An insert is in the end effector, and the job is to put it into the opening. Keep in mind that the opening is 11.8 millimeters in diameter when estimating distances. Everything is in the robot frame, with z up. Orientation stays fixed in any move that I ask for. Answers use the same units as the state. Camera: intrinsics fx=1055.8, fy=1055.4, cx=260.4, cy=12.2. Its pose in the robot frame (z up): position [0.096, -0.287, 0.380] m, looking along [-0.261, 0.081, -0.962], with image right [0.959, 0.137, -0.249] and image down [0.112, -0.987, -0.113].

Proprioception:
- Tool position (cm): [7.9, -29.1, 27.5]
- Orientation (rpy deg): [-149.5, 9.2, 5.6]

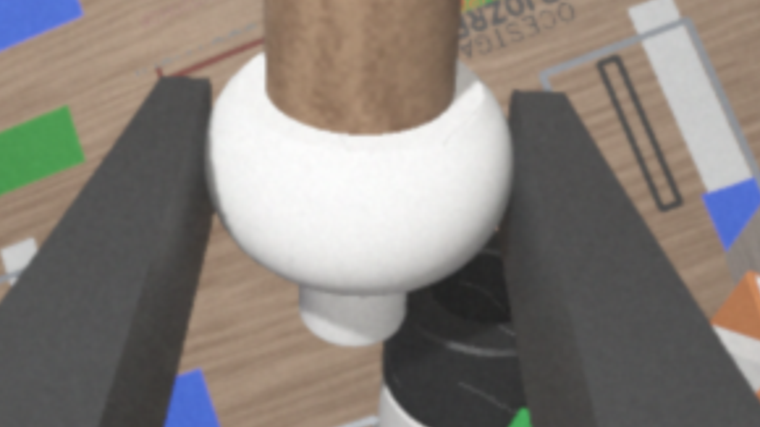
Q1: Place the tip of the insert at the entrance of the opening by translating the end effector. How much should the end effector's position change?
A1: [1.3, 0.4, -0.7]
